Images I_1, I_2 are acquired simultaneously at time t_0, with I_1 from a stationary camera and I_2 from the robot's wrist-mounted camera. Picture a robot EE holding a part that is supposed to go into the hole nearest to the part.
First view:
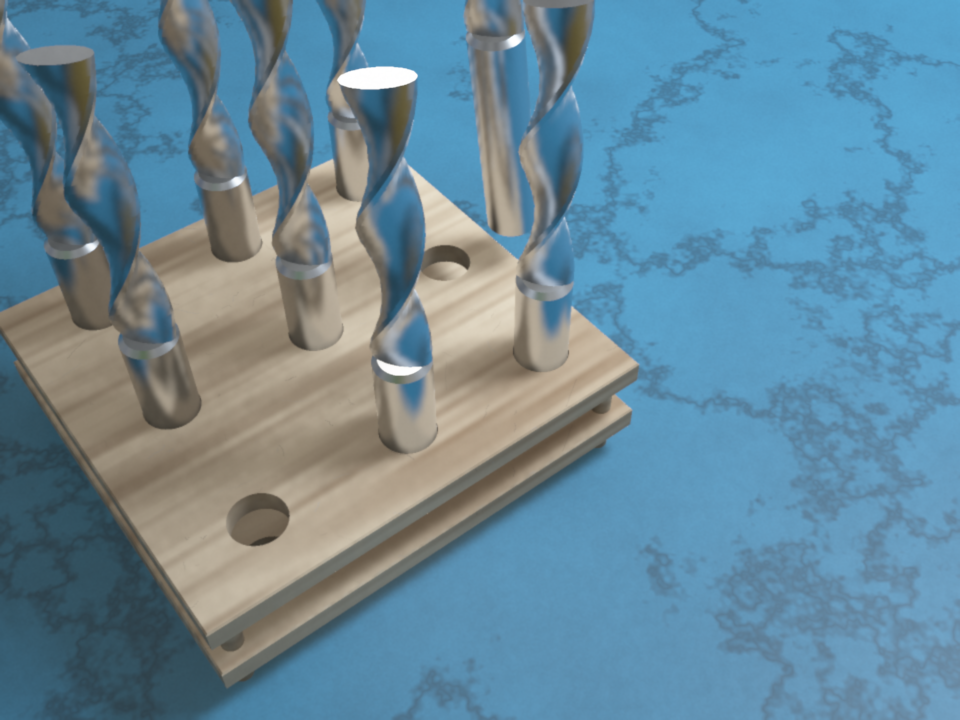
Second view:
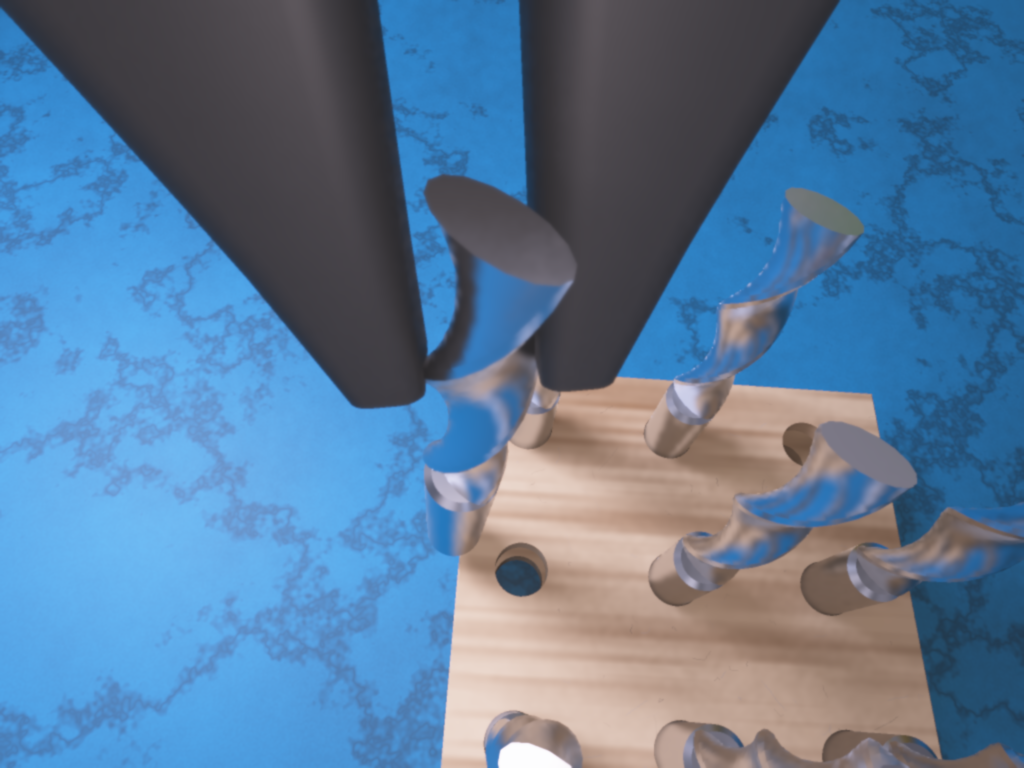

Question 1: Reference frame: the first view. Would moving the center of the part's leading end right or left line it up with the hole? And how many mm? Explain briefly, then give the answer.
Lower end at [513, 223], hole at [444, 262]
Gap along the axis ≈ 8.6 mm
Pushed straight in, it lands at [512, 248]
Its miss has a component of 68.8 px right
Scale that way ≈ 3.97 px/mm
Offset = 68.8 / 3.97 = 17.3 mm
Answer: Left, 17.3 mm
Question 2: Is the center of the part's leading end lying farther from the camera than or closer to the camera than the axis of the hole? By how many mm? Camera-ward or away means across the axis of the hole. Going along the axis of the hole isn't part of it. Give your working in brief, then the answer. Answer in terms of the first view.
Lower end at [513, 223], hole at [444, 262]
Gap along the axis ≈ 8.6 mm
Pushed straight in, it lands at [512, 248]
Its miss has a component of 13.3 px farther from the camera
Scale that way ≈ 2.73 px/mm
Offset = 13.3 / 2.73 = 4.9 mm
Answer: Farther, 4.9 mm
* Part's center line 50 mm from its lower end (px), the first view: [496, 47]
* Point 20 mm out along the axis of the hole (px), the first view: [441, 201]
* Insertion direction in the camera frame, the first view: [0.01, 0.66, 0.75]
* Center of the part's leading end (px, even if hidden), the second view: [454, 529]
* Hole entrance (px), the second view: [521, 569]
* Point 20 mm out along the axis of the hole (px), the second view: [526, 552]
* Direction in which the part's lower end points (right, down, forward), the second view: [-0.11, 0.36, 0.93]
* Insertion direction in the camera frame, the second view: [-0.04, 0.42, 0.91]
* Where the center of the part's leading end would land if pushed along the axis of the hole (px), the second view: [455, 538]
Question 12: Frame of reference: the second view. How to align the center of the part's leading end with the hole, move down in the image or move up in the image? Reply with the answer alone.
Down
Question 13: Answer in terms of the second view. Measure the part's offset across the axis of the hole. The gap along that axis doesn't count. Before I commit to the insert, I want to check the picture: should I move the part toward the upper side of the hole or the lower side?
Move it toward the lower side in the picture.
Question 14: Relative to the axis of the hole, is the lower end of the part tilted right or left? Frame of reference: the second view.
Left
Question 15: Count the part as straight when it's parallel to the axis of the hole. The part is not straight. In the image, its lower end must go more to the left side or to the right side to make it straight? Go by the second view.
right
